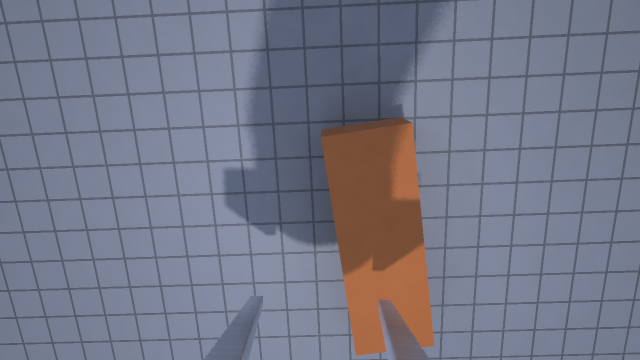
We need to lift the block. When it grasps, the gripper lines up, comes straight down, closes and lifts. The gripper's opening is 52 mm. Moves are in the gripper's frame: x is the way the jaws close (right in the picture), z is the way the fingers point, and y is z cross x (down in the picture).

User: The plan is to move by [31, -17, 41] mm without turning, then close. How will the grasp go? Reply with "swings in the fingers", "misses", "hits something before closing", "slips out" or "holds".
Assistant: holds

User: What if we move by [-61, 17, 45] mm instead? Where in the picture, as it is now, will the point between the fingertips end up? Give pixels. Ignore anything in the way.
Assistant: [215, 279]
